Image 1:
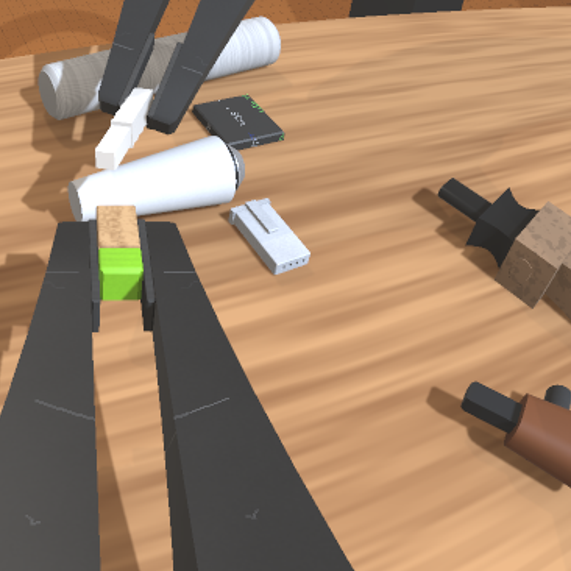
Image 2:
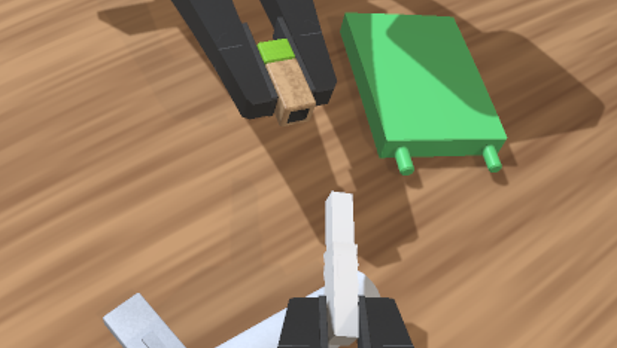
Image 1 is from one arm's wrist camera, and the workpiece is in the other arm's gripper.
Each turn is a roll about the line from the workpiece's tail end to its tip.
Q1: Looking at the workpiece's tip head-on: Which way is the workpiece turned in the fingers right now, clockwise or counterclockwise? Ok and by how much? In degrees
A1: 15° counterclockwise

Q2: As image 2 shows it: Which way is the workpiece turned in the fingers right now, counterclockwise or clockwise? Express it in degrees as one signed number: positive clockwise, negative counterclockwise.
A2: 15
